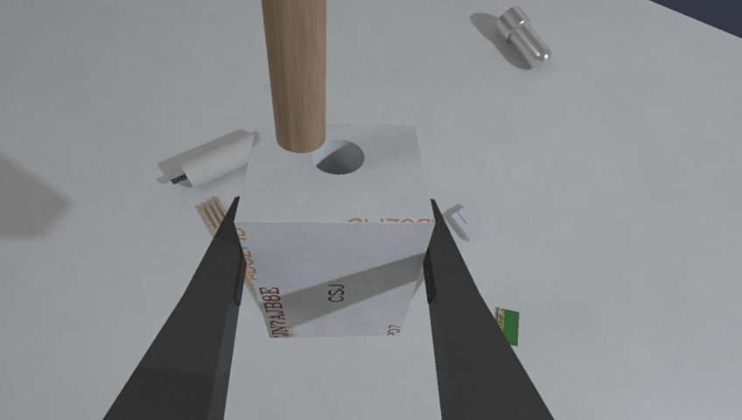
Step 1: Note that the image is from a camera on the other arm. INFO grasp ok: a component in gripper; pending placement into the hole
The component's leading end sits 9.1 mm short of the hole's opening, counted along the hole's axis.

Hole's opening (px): [338, 156]
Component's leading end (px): [301, 137]
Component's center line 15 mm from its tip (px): [298, 75]
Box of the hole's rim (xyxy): [311, 139, 364, 174]
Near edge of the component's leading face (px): [300, 153]
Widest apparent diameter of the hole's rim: 53 px
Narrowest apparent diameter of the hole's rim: 35 px
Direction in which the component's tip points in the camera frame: [-0.09, 0.68, 0.73]
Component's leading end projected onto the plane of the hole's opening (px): [303, 167]

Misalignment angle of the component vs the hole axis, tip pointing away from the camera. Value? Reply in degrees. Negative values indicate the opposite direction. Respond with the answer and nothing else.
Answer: -2

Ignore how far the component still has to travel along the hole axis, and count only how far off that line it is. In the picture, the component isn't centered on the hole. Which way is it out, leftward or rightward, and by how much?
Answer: Leftward, 9 mm

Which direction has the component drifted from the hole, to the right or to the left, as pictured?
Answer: It has drifted to the left.

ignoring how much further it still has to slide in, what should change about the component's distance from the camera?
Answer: make it farther
